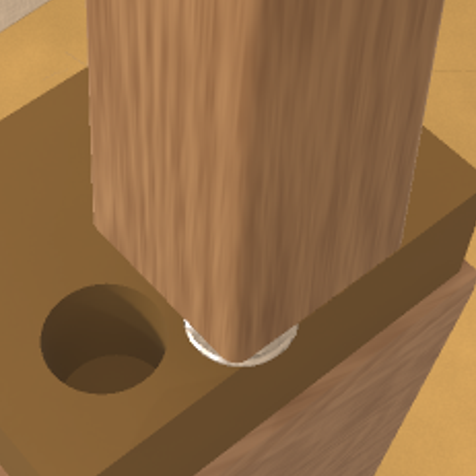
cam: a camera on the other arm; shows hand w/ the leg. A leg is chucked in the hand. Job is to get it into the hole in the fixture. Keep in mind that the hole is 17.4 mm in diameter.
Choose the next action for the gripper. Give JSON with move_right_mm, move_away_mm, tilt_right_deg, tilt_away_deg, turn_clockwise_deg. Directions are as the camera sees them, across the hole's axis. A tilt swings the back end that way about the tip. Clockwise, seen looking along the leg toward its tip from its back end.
{"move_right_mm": -18.6, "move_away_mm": -1.3, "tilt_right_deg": -1, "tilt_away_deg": -1, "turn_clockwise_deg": 0}
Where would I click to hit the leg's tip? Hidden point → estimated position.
[239, 319]
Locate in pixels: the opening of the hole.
[104, 337]
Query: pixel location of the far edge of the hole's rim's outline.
[102, 284]
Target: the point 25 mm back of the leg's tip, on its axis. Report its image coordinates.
[247, 205]
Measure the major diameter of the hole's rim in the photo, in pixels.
127
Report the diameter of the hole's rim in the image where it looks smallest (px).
109
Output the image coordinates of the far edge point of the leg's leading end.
[236, 275]
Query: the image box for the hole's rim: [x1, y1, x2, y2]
[40, 283, 167, 394]
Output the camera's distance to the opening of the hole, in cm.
15.6 cm
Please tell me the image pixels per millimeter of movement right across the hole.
7.4
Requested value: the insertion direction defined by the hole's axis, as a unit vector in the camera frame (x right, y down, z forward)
[0.03, 0.48, 0.88]
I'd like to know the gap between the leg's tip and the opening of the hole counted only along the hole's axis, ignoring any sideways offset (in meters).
0.001
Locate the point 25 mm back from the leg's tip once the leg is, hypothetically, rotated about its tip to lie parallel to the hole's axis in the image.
[245, 208]
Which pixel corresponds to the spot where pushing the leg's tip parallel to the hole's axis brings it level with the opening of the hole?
[239, 322]
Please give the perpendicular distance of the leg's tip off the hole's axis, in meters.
0.019
